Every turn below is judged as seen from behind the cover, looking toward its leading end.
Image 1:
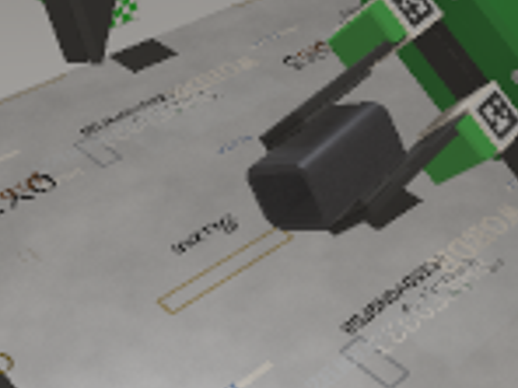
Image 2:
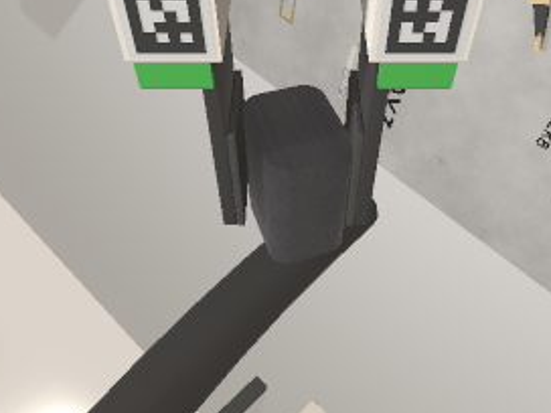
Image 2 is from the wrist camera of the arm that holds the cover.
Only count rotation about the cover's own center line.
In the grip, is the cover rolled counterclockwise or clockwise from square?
Counterclockwise
